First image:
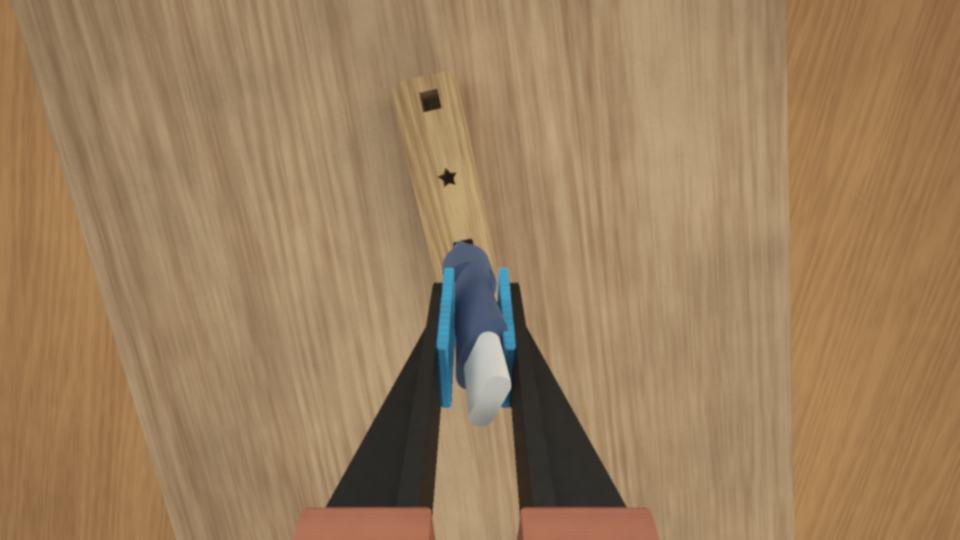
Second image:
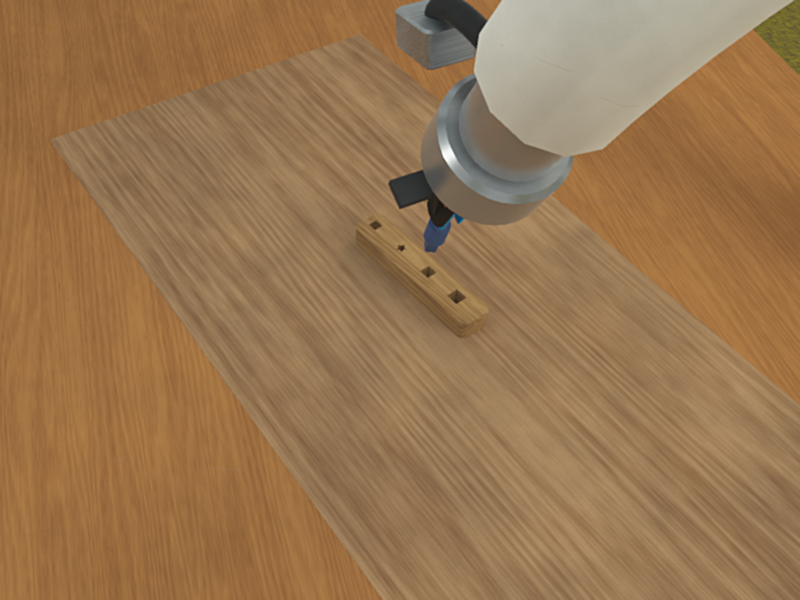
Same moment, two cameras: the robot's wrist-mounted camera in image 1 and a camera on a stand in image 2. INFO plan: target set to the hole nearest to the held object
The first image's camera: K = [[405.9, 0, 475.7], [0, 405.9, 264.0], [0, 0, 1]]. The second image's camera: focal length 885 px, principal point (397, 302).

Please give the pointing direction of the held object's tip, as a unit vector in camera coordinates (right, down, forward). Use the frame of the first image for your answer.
[-0.09, -0.36, 0.93]

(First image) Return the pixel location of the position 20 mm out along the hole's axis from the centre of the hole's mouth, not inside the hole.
(464, 257)

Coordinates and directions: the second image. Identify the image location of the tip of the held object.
(429, 247)

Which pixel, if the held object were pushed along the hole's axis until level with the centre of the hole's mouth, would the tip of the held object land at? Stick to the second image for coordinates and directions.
(426, 270)

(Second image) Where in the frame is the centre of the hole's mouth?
(428, 271)

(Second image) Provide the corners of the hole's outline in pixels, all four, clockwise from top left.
(419, 270), (428, 265), (436, 272), (427, 277)

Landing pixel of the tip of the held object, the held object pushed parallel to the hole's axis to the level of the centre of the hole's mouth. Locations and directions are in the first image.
(463, 246)

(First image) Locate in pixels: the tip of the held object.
(463, 254)

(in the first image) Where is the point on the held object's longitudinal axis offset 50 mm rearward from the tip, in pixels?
(477, 329)

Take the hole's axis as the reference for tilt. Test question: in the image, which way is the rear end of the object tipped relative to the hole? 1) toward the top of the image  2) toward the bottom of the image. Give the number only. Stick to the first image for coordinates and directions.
2

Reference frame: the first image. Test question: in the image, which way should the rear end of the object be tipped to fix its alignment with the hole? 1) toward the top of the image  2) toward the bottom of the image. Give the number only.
1

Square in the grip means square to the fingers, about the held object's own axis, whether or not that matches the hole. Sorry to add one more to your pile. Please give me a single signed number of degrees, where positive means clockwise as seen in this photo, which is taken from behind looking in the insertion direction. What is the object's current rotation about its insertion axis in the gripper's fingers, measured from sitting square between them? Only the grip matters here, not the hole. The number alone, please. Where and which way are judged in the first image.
24.0

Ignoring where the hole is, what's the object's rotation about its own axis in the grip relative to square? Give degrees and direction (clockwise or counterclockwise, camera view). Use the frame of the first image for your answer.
24.0° clockwise

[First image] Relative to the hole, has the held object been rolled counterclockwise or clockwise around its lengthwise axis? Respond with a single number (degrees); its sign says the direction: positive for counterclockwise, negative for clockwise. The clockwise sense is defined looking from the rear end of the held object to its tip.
-35.8

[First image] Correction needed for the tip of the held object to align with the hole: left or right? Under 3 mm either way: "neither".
neither

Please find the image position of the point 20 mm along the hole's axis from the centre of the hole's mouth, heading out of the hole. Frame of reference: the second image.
(431, 251)

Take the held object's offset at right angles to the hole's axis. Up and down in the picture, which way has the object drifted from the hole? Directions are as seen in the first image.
Up

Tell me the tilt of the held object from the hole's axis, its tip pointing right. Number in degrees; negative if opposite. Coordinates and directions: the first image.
-3.3

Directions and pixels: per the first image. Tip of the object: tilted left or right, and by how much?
Left by 3.3°

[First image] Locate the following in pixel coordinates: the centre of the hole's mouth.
(464, 250)
